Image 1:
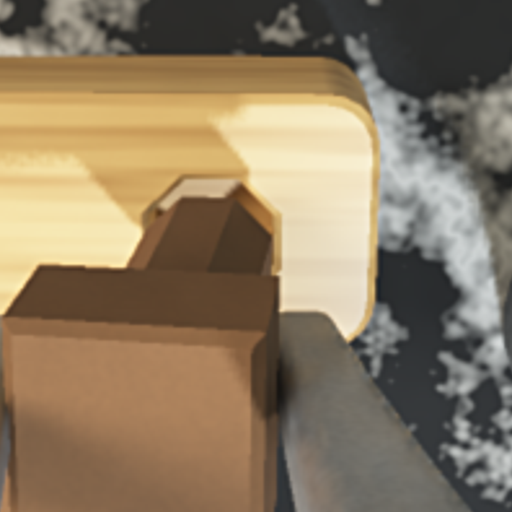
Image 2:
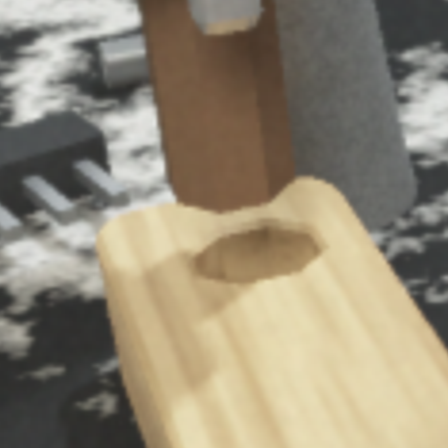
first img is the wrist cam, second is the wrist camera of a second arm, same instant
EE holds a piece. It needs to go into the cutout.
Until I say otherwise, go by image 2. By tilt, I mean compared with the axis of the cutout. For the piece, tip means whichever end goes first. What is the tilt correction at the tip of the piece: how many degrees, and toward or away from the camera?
6° toward the camera
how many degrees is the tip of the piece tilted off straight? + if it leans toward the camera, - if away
-6°
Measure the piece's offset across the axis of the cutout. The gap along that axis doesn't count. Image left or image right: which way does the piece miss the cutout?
Image left
